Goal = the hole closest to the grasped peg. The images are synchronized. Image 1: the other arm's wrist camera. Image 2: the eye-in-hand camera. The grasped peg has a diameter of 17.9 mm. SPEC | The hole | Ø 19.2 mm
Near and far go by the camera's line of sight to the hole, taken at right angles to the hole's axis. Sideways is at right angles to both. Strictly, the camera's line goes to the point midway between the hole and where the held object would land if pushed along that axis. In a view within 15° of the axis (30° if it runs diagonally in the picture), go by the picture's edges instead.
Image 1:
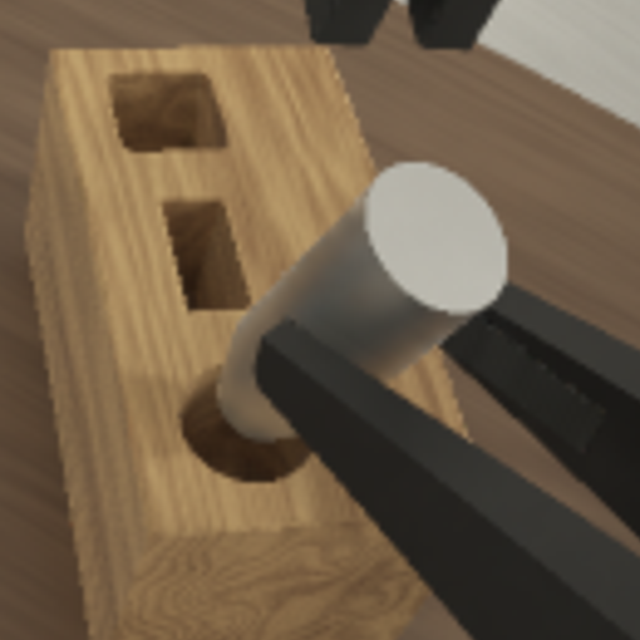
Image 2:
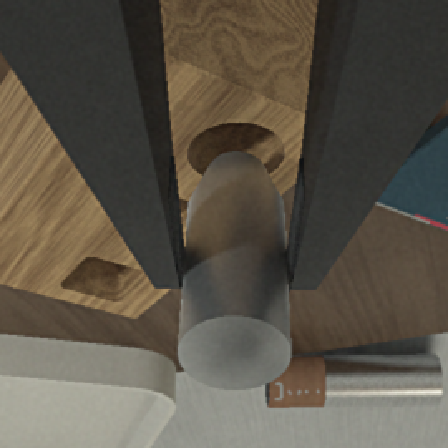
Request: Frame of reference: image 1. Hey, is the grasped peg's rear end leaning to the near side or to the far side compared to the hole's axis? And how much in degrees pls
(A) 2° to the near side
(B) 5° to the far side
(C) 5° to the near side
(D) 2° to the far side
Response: C
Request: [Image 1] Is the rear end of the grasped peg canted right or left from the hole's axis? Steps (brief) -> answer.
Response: Tip at x=257, y=399
30 mm back along its center line: x=369, y=299
If it were straight, that would be at x=314, y=252
The difference has a component of 67.7 px right
At about 8.64 px/mm, that's 67.7 / 8.64 = 7.8 mm
Its rear end leans asin(7.8 / 30) = 15° that way, so its tip points left
Answer: Right
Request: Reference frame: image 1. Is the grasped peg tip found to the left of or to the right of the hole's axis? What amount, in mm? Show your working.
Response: Tip at x=257, y=399, hole at x=248, y=421
Gap along the axis ≈ 5.2 mm
Pushed straight in, it lands at x=248, y=420
Its miss has a component of 0.1 px right
Scale that way ≈ 7.43 px/mm
Offset = 0.1 / 7.43 = 0.0 mm
Answer: 0.0 mm
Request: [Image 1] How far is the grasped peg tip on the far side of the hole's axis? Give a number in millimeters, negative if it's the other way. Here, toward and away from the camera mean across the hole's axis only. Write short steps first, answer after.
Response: Image 1: tip at x=257, y=399, hole at x=248, y=421
Image 2: tip at x=236, y=175, hole at x=236, y=154
Let g be the gap along the axis, d the offset away from image 1's camera, and s the offset to the right in image 1
s ≈ 0.0 mm
In image 1 it looks 3.1 mm out along the axis: 0.59 g + 0.81 d = 3.1
In image 2 it looks -0.1 mm across the axis (right is positive): -0.91 d - 0.42 s = -0.1
Solving: g = 5.1 mm, d = 0.1 mm
Answer: +0.1
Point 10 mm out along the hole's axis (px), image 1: x=265, y=378
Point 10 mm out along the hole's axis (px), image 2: x=237, y=196
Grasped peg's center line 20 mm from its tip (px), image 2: x=235, y=245
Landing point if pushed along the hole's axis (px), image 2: x=235, y=154
